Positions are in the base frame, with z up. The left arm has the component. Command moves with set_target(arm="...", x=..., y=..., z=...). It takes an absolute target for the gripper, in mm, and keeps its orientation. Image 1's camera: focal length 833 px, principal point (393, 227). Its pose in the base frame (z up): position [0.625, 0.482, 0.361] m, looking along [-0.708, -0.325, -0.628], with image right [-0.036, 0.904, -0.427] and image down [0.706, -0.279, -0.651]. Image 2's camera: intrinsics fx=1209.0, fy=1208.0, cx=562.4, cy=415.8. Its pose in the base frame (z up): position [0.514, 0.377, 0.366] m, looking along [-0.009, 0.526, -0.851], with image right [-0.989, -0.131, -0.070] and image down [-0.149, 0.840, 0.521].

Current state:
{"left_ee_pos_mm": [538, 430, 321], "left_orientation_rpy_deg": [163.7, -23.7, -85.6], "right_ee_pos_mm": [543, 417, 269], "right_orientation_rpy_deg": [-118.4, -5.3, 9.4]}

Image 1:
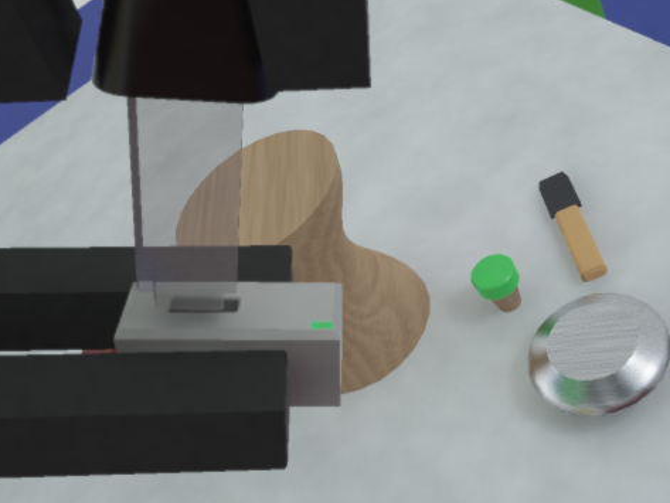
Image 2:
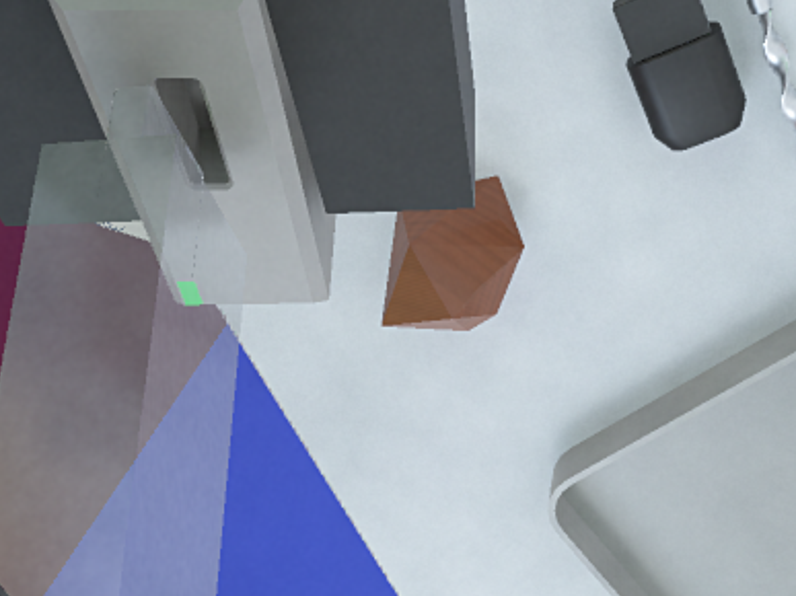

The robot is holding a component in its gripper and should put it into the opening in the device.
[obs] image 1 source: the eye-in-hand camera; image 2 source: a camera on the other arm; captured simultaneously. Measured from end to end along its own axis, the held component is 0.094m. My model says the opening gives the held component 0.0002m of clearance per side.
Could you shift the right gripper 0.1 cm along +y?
set_target(arm="right", x=543, y=418, z=269)
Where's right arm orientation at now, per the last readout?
[-118.4, -5.3, 9.4]
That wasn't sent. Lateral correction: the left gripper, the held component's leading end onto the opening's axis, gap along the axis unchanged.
set_target(arm="left", x=536, y=431, z=320)
